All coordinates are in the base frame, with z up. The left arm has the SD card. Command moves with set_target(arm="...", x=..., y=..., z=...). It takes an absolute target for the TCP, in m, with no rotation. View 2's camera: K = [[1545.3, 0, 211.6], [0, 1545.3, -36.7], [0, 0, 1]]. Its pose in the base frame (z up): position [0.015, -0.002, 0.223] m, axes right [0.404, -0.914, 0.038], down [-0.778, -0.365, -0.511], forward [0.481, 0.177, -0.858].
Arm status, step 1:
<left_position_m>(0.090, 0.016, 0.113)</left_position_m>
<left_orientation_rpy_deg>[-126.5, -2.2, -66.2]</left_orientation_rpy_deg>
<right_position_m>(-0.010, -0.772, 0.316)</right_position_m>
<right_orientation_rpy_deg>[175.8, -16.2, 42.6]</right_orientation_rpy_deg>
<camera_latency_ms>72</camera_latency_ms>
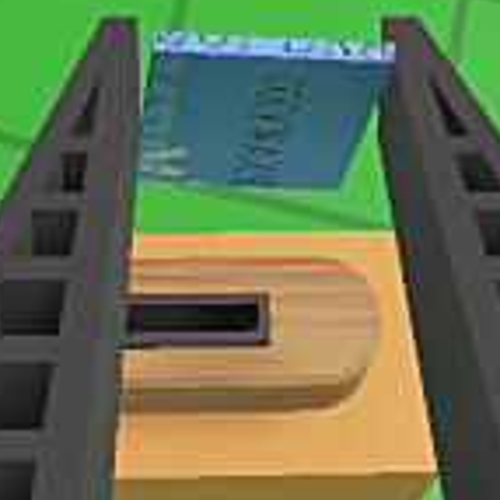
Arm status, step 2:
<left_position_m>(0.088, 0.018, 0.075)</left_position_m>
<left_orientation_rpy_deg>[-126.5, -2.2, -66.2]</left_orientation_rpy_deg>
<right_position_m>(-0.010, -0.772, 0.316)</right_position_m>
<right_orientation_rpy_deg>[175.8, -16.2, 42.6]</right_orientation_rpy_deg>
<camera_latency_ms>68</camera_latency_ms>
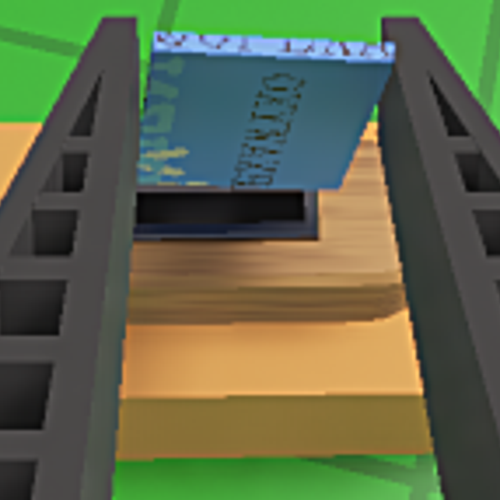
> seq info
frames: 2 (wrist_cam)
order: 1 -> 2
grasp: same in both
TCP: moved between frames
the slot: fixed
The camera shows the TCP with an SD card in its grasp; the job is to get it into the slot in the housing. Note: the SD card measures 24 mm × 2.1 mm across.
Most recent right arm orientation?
[175.8, -16.2, 42.6]
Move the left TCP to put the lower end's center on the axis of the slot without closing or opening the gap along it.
set_target(arm="left", x=0.086, y=0.022, z=0.075)
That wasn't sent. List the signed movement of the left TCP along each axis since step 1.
(-0.002, 0.002, -0.038)
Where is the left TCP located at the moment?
(0.088, 0.018, 0.075)
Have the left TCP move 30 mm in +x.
set_target(arm="left", x=0.118, y=0.018, z=0.075)
